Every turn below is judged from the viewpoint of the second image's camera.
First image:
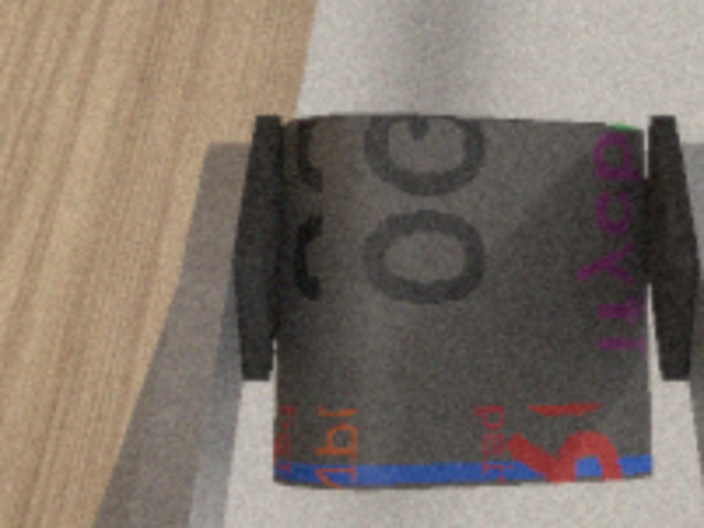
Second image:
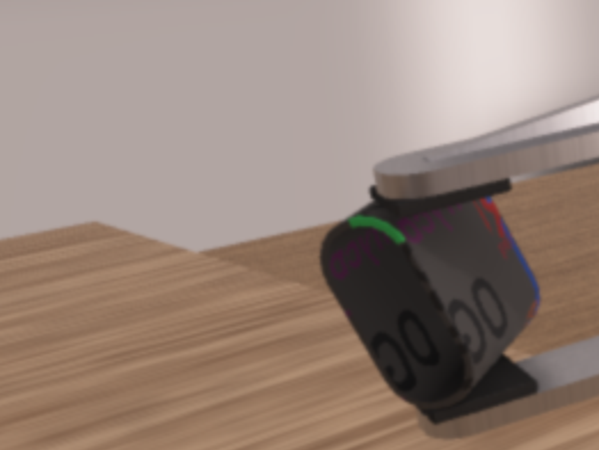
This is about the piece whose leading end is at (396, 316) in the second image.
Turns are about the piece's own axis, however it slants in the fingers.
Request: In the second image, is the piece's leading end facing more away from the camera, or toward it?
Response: Toward
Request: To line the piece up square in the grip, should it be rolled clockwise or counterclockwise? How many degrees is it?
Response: Clockwise, 23°
